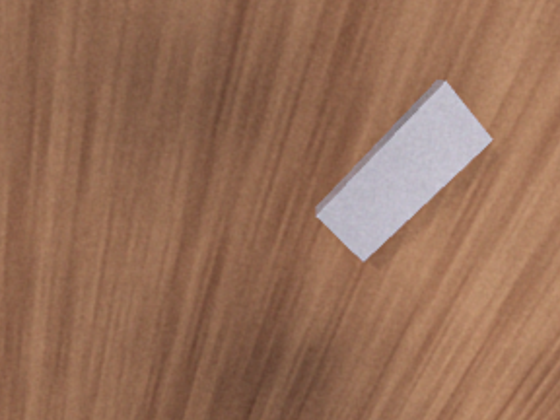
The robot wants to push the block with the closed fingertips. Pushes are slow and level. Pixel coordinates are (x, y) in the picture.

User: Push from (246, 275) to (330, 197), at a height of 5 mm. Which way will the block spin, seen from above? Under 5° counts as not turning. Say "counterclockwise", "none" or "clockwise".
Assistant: clockwise
